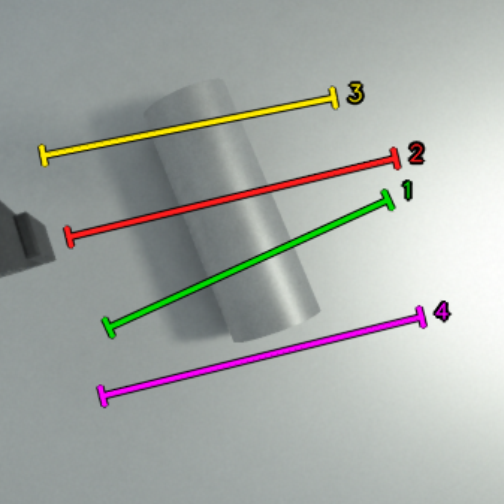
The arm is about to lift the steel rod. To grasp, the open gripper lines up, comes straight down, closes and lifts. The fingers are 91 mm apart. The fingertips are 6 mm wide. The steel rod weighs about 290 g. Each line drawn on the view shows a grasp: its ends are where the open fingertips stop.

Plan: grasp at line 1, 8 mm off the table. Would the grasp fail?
No.
